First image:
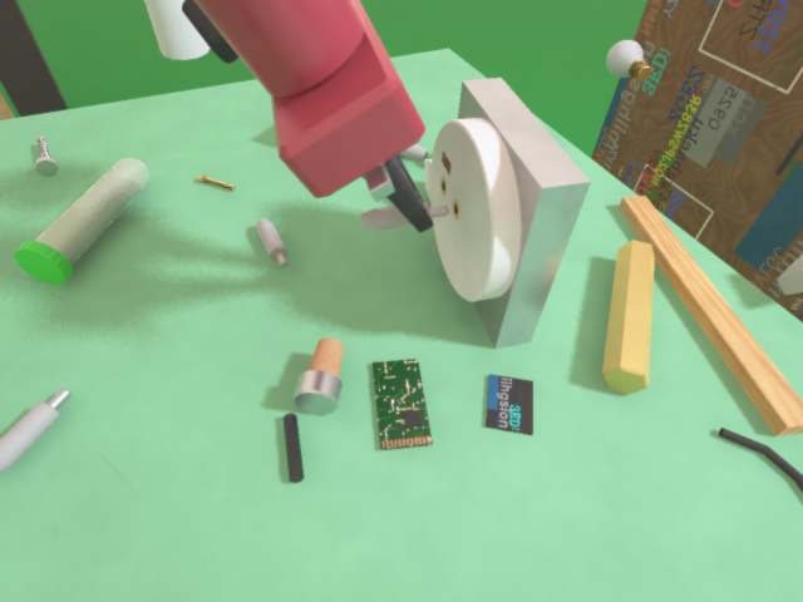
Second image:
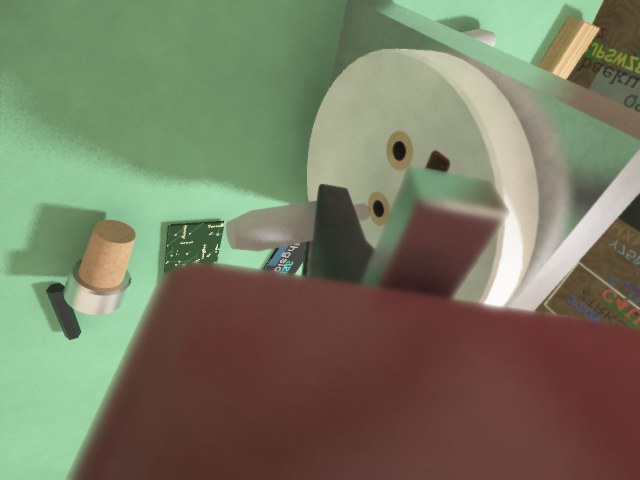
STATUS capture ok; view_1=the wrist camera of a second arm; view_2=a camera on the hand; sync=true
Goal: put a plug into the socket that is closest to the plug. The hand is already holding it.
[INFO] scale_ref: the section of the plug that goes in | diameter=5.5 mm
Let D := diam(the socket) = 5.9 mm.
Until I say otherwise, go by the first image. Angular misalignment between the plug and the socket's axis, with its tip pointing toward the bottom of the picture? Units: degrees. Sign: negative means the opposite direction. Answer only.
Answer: +1
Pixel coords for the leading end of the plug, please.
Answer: [447, 210]
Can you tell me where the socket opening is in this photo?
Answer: [456, 209]
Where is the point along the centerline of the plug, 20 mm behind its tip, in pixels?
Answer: [411, 215]
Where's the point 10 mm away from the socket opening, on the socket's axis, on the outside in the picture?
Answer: [438, 211]
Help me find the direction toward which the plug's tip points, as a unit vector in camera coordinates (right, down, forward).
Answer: [0.97, -0.15, 0.19]
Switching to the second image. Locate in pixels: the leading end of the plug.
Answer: [366, 211]
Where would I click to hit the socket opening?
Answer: [378, 208]
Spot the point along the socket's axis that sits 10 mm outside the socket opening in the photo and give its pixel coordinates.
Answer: [354, 213]
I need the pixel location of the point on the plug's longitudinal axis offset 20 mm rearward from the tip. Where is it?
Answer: [314, 220]
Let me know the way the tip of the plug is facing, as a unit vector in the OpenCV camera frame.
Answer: [0.86, -0.18, 0.48]
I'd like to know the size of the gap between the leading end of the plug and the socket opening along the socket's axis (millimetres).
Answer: 5
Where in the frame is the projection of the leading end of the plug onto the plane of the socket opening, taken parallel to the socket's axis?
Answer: [378, 208]
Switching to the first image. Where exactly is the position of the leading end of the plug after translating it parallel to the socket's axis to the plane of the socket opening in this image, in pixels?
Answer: [456, 209]
